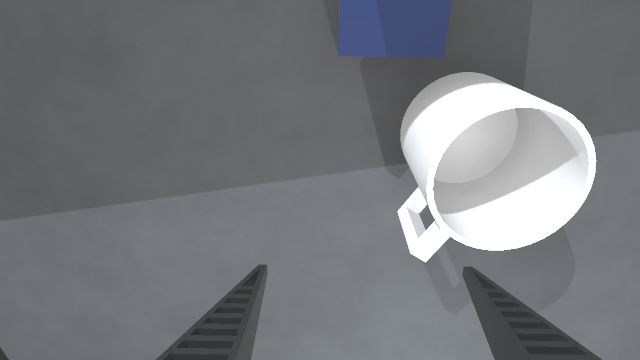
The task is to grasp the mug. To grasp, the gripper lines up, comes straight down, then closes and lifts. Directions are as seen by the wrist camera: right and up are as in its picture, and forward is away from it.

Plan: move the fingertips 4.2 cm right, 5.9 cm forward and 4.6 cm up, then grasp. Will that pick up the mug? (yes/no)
yes
